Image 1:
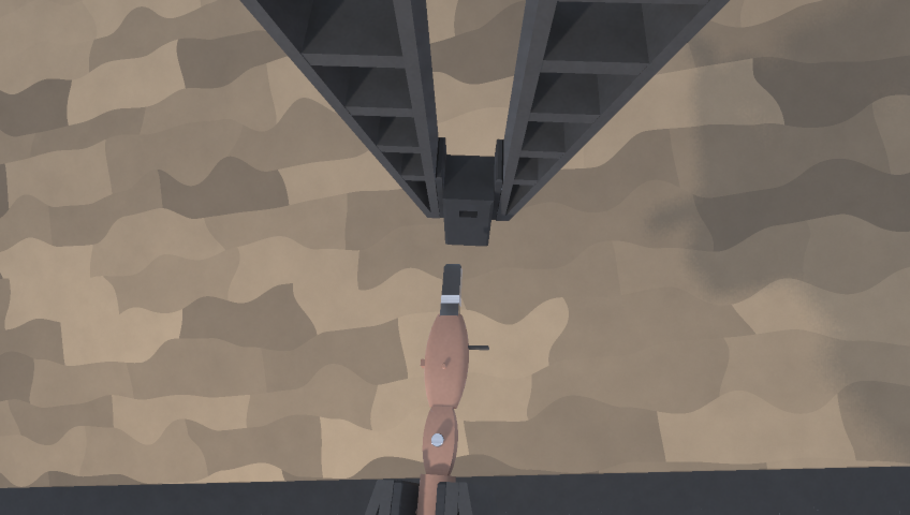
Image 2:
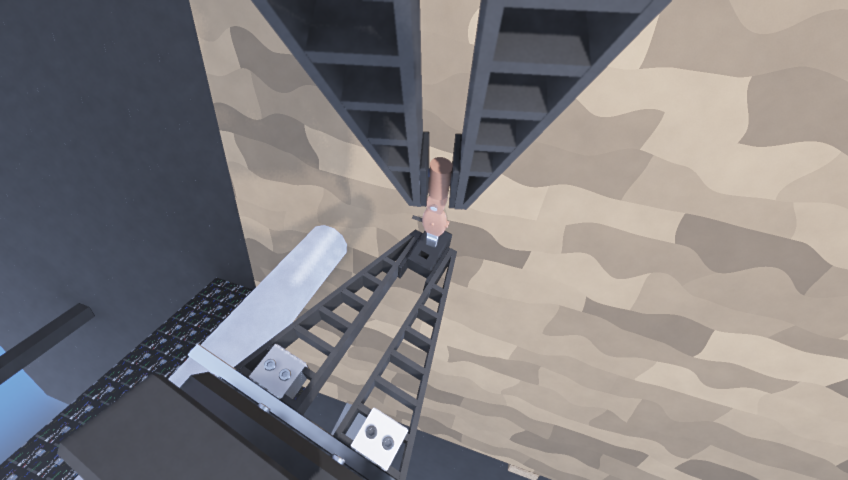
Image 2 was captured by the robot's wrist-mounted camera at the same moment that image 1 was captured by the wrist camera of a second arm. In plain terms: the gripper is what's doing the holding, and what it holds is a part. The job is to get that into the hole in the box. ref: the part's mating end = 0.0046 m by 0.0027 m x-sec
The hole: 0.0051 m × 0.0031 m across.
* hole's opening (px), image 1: (468, 214)
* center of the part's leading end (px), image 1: (453, 265)
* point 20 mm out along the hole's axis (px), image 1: (465, 277)
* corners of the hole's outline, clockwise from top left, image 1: (459, 210), (477, 211), (477, 217), (459, 217)
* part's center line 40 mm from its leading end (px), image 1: (441, 426)
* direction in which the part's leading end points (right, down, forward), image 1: [0.06, -0.87, 0.48]
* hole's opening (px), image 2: (423, 254)
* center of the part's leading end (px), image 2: (431, 244)
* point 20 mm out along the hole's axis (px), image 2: (424, 239)
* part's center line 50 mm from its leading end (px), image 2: (438, 191)
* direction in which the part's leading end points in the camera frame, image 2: [-0.03, 0.39, 0.92]
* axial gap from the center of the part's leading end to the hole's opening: 16.3 mm
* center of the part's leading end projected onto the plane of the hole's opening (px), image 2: (430, 256)
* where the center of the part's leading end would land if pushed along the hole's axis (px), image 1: (457, 215)
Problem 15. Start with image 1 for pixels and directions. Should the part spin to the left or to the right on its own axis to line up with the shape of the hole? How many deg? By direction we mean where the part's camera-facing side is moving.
right, 9 degrees
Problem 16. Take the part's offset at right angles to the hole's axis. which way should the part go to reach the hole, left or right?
right
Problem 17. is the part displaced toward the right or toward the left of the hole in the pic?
toward the left
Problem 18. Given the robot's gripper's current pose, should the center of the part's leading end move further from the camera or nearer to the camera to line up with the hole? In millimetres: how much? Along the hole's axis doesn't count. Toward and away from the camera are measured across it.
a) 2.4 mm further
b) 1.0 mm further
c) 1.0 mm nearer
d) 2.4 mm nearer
c
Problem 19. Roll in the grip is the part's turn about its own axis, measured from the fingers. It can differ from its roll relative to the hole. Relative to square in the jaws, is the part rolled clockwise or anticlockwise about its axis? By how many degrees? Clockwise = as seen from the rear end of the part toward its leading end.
clockwise, 16 degrees
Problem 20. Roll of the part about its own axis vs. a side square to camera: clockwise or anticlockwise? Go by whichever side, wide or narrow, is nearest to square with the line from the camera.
anticlockwise
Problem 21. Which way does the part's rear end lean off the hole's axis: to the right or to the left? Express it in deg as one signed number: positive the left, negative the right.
0
